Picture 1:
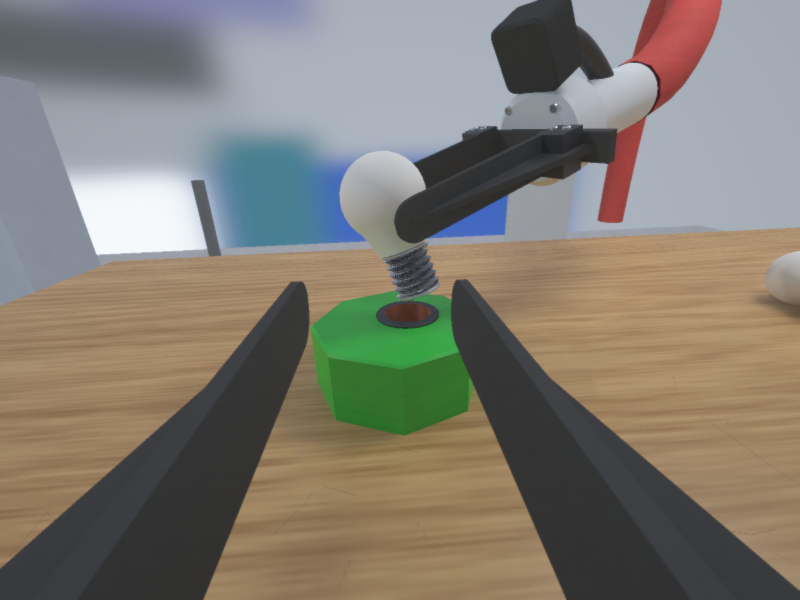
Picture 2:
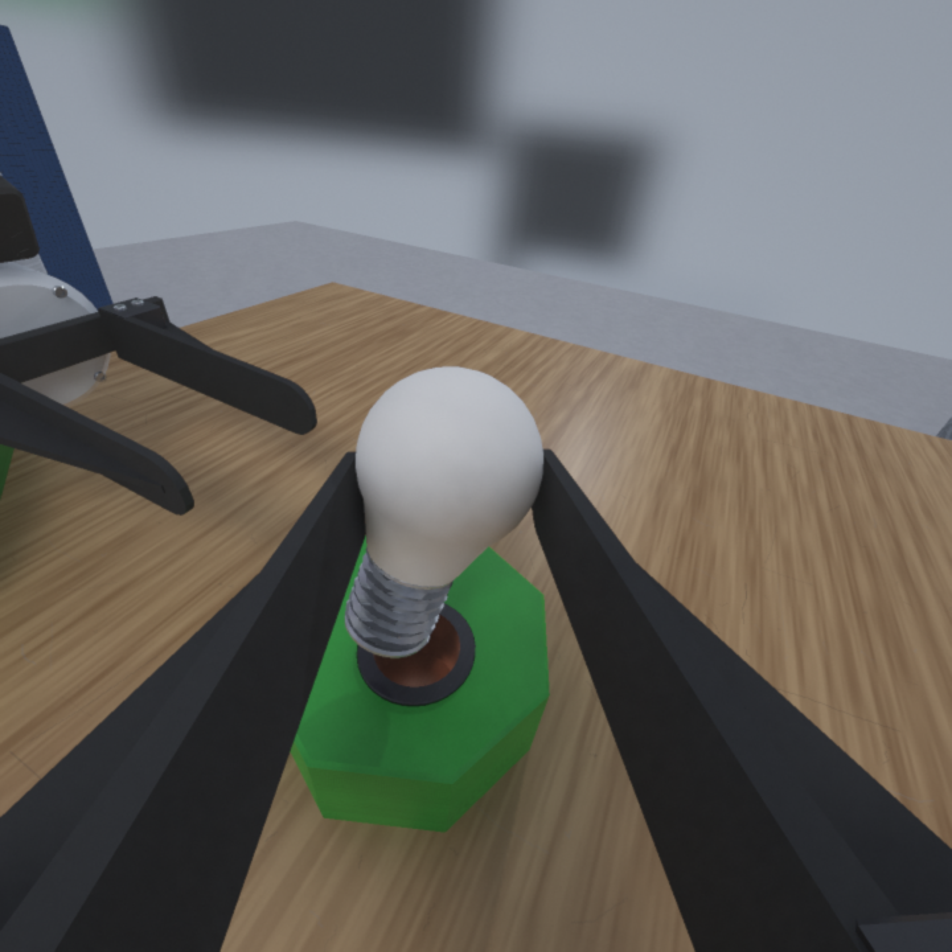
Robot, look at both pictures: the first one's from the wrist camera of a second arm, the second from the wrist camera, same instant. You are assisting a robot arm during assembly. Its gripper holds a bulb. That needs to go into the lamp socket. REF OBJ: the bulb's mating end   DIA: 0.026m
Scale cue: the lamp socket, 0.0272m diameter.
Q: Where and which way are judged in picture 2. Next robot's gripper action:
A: Swing the bulb's rear end 17.7° left and 11.0° to the near side, pivoting on its lower end. Shift the bulb 8.9 mm right and 2.0 mm to the far side. Then guide it straight in.
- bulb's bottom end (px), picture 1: [419, 292]
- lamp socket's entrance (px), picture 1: [407, 312]
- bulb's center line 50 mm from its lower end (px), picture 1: [386, 206]
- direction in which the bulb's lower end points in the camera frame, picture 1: [0.36, 0.90, 0.23]
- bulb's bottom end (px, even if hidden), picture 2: [386, 624]
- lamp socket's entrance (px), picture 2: [417, 645]
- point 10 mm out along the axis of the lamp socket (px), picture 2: [417, 626]
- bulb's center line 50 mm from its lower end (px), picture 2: [444, 477]
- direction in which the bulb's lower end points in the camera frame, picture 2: [-0.36, 0.86, 0.37]
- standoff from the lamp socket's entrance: 14.5 mm
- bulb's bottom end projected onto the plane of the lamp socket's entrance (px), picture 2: [388, 652]
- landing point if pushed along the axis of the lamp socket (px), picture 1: [420, 315]
